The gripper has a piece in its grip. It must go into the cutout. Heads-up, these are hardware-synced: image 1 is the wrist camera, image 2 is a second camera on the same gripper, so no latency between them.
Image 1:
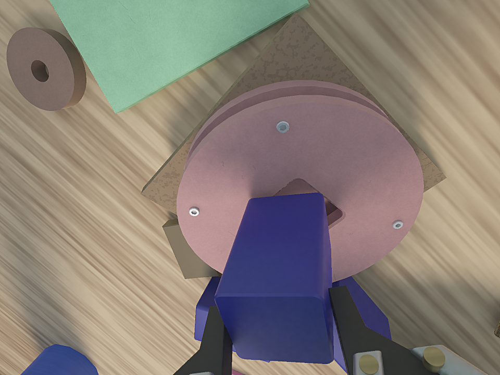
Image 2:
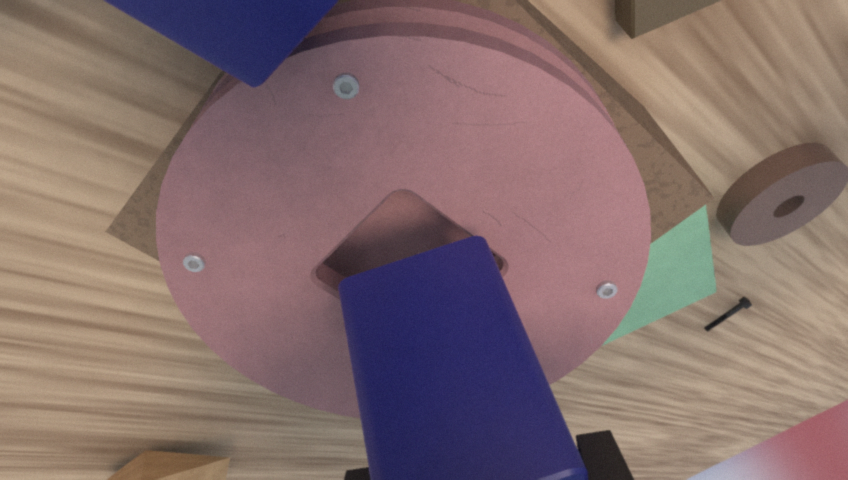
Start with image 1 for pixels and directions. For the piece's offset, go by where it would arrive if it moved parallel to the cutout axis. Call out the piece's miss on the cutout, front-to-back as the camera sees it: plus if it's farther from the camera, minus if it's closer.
-3.2 mm
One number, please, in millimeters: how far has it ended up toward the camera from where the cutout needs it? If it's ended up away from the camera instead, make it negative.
+3.2 mm
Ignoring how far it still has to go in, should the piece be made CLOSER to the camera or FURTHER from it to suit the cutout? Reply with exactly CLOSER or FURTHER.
FURTHER
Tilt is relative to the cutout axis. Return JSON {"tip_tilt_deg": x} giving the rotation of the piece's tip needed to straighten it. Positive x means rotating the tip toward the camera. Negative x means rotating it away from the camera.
{"tip_tilt_deg": 8}
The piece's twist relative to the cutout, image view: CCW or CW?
CW
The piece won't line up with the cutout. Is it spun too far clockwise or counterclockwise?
It's spun 34° too far clockwise.
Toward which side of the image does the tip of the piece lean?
Right
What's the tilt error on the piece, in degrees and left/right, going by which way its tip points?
11° right
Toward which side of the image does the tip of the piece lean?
Right
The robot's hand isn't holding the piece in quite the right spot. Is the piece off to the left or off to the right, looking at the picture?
It's off to the left.
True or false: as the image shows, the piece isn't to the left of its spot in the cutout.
False
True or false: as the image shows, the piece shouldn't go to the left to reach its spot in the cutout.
True
